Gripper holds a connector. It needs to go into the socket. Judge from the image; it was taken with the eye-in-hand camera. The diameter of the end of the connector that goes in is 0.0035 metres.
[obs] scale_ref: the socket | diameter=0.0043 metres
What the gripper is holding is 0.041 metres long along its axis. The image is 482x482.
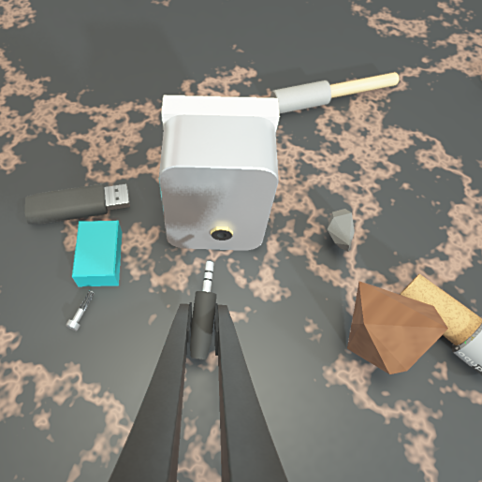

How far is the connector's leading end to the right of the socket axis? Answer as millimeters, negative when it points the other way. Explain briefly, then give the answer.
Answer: Tip at [210, 261], socket at [221, 235]
Gap along the axis ≈ 16.0 mm
Pushed straight in, it lands at [210, 229]
Its miss has a component of 11.1 px to the left
Scale that way ≈ 2.2 px/mm
Offset = 11.1 / 2.2 = 5.0 mm
=> -5.0

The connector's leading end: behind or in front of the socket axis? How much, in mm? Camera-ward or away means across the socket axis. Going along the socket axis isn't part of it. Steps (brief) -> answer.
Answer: Tip at [210, 261], socket at [221, 235]
Gap along the axis ≈ 16.0 mm
Pushed straight in, it lands at [210, 229]
Its miss has a component of 5.1 px toward the viewer
Scale that way ≈ 1.1 px/mm
Offset = 5.1 / 1.1 = 4.6 mm
=> 4.6 mm in front

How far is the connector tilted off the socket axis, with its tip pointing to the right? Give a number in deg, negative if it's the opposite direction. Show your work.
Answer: Tip at [210, 261]
30 mm back along its center line: [201, 331]
If it were straight, that would be at [208, 329]
The difference has a component of 6.7 px to the left
At about 2.47 px/mm, that's 6.7 / 2.47 = 2.7 mm
Its back end leans asin(2.7 / 30) = 5° that way, so its tip points to the right
=> 5

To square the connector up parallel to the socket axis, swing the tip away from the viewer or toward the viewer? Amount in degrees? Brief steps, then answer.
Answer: If it were straight, the connector would be seen about 64° from end-on
It's seen about 74° from end-on
Its back end leans 74 - 64 = 10° away from the viewer, so its tip points toward the viewer
=> 10° away
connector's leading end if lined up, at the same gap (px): [221, 266]
